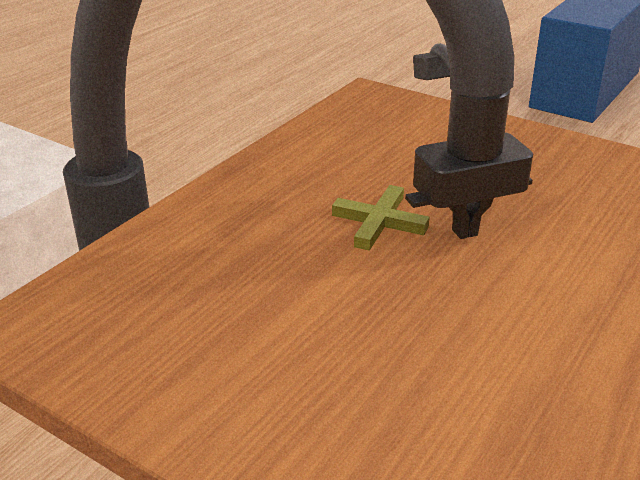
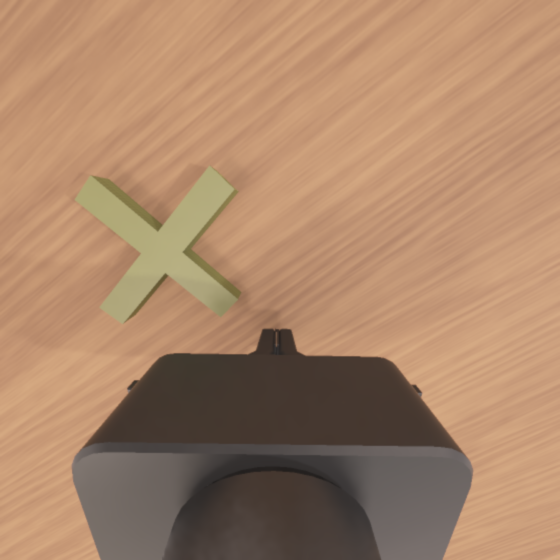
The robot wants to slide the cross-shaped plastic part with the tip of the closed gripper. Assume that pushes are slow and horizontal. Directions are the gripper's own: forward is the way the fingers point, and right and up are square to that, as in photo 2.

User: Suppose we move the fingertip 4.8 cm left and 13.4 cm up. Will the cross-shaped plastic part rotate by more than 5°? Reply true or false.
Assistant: true

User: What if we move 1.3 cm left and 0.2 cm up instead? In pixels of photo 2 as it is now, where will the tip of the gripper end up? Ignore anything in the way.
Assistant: (258, 338)

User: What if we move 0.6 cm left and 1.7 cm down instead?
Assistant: (267, 362)

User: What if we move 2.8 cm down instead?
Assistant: (275, 375)

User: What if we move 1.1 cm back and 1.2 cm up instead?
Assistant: (276, 333)
